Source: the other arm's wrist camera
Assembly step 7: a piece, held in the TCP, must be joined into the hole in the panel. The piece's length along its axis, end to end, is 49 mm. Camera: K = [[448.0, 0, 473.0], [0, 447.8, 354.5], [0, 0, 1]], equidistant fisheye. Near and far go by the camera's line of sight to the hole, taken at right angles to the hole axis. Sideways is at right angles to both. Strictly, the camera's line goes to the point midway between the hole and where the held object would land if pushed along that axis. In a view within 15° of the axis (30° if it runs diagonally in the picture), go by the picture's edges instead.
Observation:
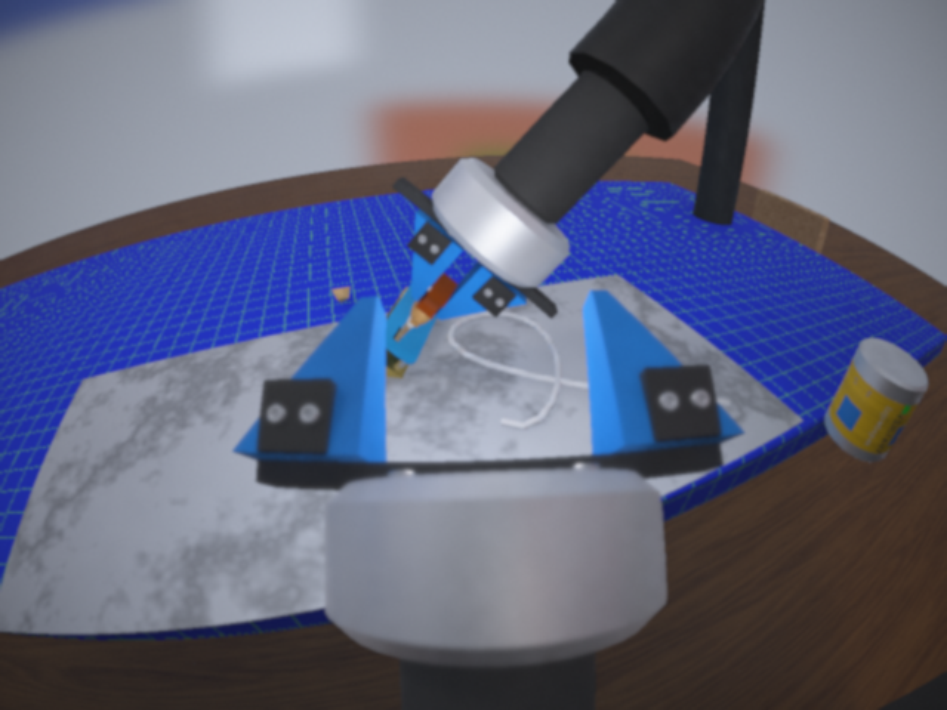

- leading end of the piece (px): [400, 333]
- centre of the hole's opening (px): [400, 333]
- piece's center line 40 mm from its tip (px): [434, 297]
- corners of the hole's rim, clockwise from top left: [401, 324], [406, 328], [398, 342], [393, 338]
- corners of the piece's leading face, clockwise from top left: [403, 325], [406, 328], [397, 341], [394, 339]
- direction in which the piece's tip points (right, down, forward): [-0.59, 0.47, 0.66]
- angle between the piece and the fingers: 18°
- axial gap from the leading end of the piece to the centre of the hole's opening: 3.8 mm
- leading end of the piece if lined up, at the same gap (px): [403, 329]
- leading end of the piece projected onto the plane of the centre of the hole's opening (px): [397, 337]
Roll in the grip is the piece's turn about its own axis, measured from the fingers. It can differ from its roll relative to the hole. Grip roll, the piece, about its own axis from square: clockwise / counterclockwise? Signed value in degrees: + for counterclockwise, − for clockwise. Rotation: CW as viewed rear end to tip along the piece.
-1
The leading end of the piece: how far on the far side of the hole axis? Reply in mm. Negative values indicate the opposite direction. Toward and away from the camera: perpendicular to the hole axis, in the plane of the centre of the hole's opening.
-4.9
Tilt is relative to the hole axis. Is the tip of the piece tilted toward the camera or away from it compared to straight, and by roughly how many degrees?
Away from the camera, 10°
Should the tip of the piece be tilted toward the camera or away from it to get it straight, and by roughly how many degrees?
Toward the camera, 10°
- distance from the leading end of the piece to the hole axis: 4.9 mm
